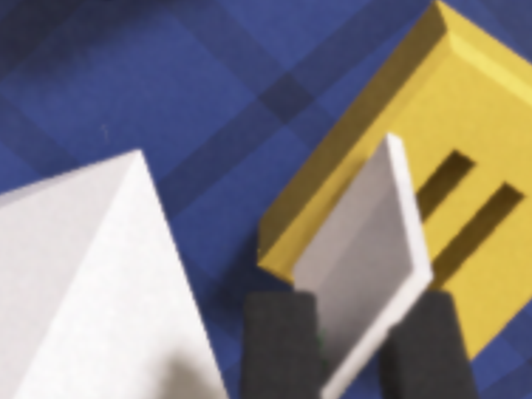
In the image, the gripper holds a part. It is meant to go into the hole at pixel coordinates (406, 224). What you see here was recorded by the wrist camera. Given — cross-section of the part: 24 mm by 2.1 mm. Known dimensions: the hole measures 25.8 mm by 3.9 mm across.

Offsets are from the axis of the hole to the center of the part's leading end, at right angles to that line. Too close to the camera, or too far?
Too close.
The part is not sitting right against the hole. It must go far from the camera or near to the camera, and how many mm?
Far from the camera, by 7.0 mm.
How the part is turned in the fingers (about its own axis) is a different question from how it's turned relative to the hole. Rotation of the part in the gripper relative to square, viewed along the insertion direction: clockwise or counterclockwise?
Clockwise
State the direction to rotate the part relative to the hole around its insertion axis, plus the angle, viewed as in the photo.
clockwise, 5°
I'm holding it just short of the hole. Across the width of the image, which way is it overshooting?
To the left.
